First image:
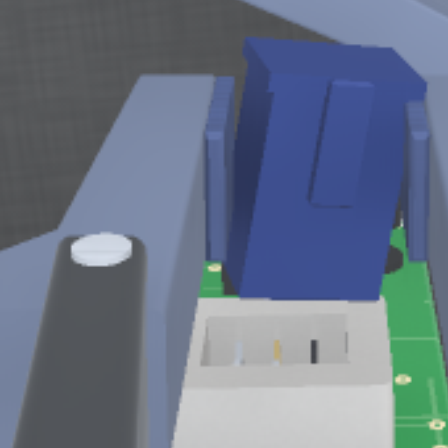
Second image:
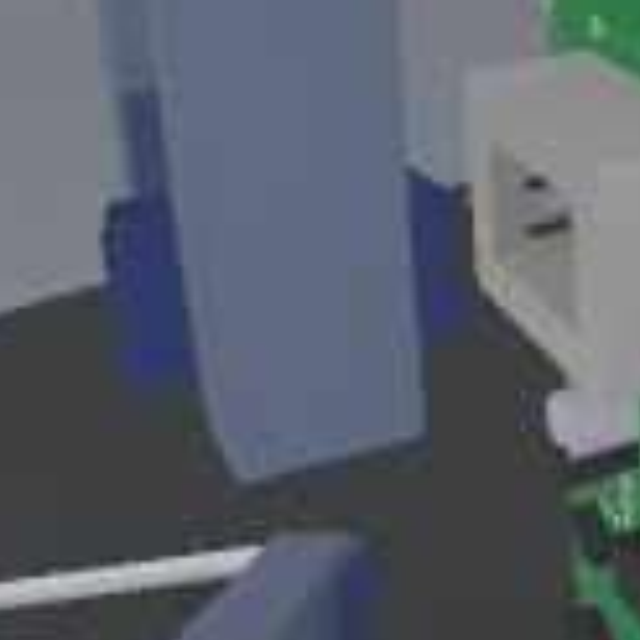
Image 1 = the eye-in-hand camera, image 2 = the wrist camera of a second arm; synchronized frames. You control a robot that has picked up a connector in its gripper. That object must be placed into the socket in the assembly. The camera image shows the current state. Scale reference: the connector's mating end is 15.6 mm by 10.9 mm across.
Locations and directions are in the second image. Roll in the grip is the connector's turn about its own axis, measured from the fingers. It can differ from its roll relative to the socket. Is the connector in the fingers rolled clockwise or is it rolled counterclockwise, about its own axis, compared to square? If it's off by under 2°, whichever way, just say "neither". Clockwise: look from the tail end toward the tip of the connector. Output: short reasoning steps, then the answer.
Across its tip, its midline runs from (427, 174) to (444, 310)
Square in the fingers, that would run from (430, 178) to (440, 304)
So it's rolled about 16° counterclockwise
Answer: Counterclockwise

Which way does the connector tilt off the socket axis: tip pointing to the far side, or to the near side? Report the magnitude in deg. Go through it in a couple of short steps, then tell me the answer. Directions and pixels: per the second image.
If it were straight, the connector would be seen about 72° from end-on
It's seen about 82° from end-on
Its tail end leans 82 - 72 = 10° to the far side, so its tip points to the near side
Answer: 10° to the near side

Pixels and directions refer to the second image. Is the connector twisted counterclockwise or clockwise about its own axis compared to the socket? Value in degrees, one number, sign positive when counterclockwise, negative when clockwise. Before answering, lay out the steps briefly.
Across its tip, its midline runs from (427, 174) to (444, 310)
Matched to the socket, that would run from (430, 178) to (440, 304)
So it's rolled about 16° counterclockwise
Answer: 16
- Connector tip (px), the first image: (295, 277)
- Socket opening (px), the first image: (275, 338)
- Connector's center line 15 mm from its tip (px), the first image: (318, 149)
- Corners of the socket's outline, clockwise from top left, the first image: (207, 316), (346, 313), (348, 363), (199, 366)
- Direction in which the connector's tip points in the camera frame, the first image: [-0.17, 0.97, 0.19]
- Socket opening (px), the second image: (531, 231)
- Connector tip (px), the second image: (435, 242)
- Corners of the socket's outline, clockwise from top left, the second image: (487, 135), (573, 202), (578, 335), (495, 257)
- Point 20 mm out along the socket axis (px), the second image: (289, 292)
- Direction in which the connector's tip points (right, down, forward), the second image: [0.94, -0.16, 0.29]
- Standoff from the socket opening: 7.2 mm
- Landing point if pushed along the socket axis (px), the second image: (518, 222)
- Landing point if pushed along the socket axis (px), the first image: (297, 338)
